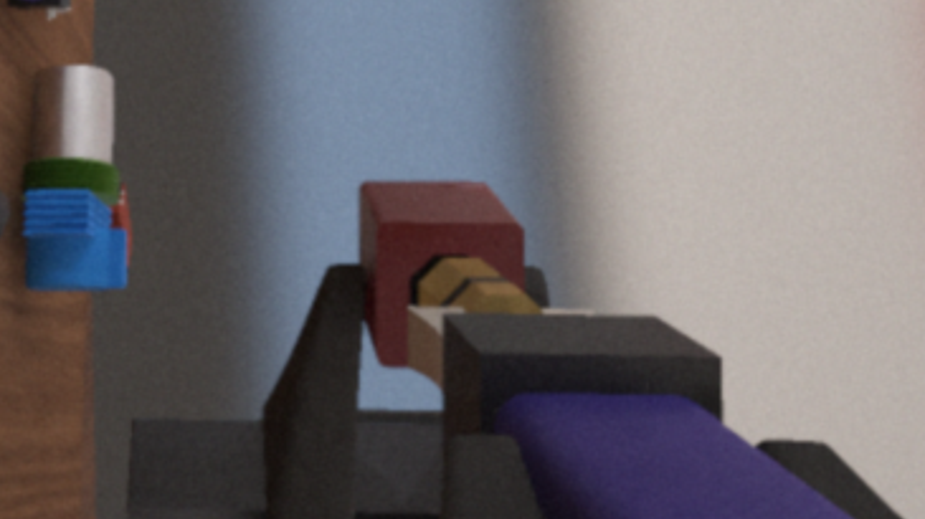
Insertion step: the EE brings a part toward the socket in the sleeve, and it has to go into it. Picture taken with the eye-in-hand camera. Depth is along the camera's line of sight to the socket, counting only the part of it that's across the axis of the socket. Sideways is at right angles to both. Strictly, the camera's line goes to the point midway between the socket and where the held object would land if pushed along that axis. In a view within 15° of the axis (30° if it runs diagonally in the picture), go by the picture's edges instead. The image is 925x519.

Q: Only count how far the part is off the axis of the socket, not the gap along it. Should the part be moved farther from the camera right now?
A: Yes

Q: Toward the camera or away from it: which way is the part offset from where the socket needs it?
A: Toward

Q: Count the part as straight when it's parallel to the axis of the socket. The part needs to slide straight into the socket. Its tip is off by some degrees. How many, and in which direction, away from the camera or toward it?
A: 5 degrees, away from the camera.

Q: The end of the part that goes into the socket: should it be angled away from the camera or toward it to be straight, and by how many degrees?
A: Toward the camera, 5°

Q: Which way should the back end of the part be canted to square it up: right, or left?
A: It should be canted left.
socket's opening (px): [450, 295]
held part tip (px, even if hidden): [461, 300]
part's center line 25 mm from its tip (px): [510, 348]
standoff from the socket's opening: 22 mm
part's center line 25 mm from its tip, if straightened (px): [501, 373]
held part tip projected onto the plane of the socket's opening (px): [433, 250]
